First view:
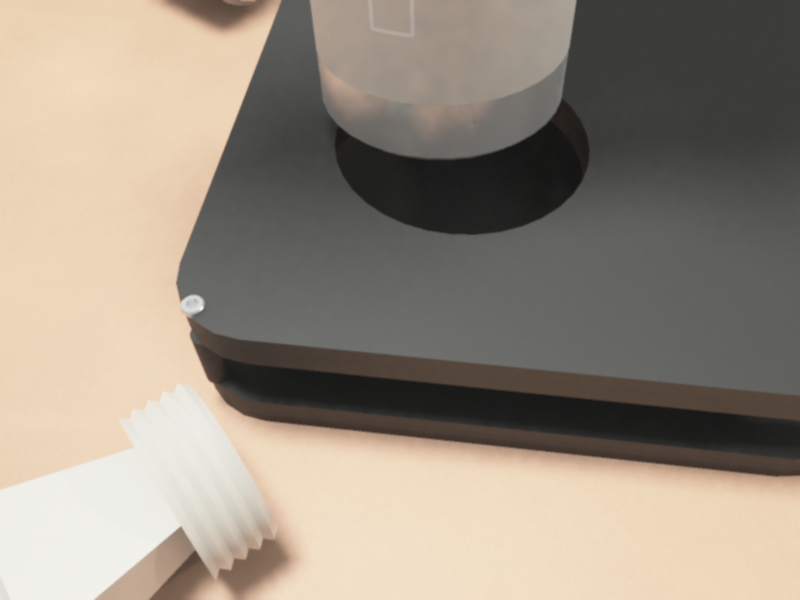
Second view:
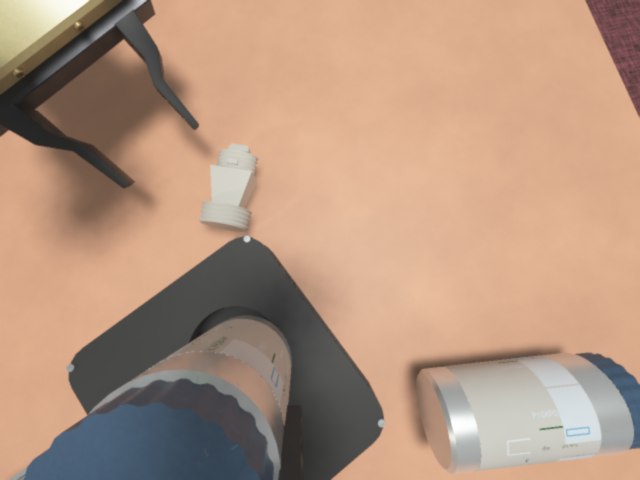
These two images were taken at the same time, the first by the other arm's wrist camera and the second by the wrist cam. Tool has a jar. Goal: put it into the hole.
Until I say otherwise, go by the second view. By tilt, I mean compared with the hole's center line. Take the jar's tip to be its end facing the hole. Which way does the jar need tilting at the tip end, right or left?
Right
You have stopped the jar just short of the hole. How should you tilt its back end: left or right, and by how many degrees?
Left, 4°
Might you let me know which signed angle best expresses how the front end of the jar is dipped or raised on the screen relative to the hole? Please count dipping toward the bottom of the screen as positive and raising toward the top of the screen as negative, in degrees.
-2°
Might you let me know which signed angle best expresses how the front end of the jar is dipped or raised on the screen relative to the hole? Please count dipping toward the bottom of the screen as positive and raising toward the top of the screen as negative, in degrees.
-2°
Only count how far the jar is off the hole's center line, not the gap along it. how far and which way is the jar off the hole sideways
8.1 mm right
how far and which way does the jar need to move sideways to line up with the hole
8.1 mm left
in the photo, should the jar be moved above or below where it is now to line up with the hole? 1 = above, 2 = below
1
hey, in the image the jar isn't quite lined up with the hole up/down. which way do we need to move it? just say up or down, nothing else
up
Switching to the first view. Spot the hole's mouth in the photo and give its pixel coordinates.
(461, 140)
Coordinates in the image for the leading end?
(441, 91)
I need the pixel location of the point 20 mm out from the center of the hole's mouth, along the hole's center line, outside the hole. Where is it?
(467, 57)
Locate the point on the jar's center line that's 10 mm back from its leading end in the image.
(441, 47)
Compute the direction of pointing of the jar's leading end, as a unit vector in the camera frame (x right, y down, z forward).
[0.03, 0.66, 0.75]
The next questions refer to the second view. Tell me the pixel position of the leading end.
(245, 362)
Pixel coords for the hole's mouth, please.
(234, 354)
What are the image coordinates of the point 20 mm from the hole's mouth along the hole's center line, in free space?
(221, 364)
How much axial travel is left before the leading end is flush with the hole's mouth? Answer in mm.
6.8 mm
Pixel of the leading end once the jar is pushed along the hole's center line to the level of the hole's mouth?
(248, 358)
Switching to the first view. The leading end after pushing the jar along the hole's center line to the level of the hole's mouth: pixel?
(439, 117)
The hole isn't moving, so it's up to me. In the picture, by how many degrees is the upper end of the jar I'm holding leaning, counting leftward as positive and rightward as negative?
2°
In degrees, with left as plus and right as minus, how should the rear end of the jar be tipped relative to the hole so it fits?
-2°
